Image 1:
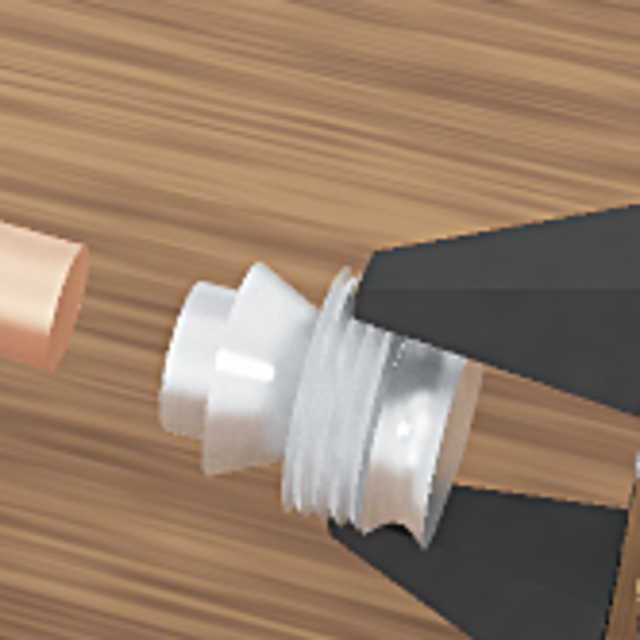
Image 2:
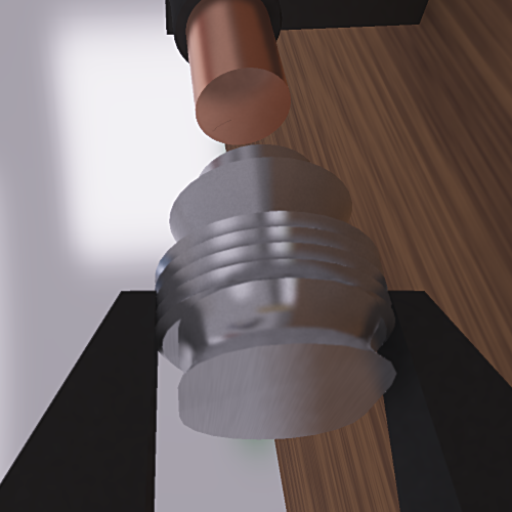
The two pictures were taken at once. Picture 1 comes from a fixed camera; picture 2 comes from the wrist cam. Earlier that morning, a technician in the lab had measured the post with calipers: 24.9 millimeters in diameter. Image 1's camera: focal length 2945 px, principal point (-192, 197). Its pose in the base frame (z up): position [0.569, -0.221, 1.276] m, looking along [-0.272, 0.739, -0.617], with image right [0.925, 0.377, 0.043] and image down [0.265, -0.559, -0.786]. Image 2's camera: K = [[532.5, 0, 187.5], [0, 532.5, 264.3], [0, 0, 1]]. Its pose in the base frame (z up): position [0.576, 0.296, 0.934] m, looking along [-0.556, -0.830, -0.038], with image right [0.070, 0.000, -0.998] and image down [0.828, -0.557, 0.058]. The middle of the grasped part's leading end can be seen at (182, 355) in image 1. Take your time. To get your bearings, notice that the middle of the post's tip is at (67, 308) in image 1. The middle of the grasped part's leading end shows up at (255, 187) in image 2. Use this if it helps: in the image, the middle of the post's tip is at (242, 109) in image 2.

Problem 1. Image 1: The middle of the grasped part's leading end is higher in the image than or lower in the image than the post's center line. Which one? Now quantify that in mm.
Lower, 2.6 mm
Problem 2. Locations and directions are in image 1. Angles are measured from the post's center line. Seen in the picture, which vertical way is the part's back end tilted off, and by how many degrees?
Up, 2.2°
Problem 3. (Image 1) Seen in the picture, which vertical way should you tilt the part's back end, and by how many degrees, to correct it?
Down, 2.2°
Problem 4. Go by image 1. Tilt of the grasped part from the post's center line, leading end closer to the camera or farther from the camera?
Farther
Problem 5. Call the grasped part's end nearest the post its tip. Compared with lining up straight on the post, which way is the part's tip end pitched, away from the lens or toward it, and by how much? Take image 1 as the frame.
Away from the lens, 2.8°
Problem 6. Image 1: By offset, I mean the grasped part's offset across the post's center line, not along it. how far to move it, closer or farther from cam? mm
farther, 2.5 mm
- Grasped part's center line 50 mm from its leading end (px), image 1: (444, 421)
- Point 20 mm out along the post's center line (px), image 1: (167, 337)
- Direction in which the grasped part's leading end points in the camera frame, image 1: [-0.92, -0.22, 0.32]
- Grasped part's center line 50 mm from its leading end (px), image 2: (276, 388)
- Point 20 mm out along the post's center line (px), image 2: (253, 165)
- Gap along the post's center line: 24.0 mm
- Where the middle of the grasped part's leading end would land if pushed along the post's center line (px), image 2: (243, 119)
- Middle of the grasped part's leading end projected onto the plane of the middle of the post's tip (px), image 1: (61, 320)
